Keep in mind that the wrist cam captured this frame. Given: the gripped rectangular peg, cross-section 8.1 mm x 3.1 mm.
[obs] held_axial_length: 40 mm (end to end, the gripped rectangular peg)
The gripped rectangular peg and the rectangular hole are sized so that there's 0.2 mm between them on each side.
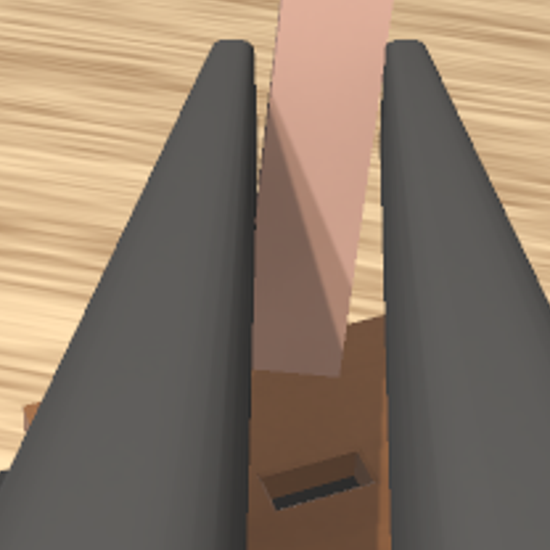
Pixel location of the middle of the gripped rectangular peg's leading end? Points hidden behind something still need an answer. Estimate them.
(288, 362)

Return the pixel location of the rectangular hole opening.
(317, 477)

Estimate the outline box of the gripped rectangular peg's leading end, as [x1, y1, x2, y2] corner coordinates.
[237, 348, 339, 377]

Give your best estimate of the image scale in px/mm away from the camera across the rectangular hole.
9.6

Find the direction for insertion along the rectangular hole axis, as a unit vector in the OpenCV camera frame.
[-0.06, 0.80, 0.59]

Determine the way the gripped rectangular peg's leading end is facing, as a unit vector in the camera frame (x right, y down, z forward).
[-0.12, 0.93, 0.34]

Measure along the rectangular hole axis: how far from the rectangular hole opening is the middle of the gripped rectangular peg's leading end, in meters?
0.0087 m

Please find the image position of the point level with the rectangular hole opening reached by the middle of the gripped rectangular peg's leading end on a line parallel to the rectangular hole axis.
(283, 437)

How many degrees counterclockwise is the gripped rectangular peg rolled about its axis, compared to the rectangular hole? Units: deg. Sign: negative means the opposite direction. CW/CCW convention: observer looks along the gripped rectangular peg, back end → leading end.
-22

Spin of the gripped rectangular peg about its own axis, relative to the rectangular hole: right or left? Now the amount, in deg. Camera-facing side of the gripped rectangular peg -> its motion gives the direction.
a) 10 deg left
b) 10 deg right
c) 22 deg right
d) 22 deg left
d

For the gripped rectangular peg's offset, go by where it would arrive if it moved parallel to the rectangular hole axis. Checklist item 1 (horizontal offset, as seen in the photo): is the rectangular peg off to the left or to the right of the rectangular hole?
Left

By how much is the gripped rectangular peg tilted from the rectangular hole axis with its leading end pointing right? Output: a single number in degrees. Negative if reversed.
-3

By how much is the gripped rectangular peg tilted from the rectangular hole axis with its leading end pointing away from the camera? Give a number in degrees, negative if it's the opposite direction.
-16

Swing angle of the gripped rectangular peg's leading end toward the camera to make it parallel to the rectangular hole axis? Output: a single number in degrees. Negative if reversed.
-16

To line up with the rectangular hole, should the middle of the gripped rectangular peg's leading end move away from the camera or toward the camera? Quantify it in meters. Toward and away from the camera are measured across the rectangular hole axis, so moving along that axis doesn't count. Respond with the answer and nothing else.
0.0040 m toward

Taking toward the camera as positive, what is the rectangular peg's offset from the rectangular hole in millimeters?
-4.0 mm

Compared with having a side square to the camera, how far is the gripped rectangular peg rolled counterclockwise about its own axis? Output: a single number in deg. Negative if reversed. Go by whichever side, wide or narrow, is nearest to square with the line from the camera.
5
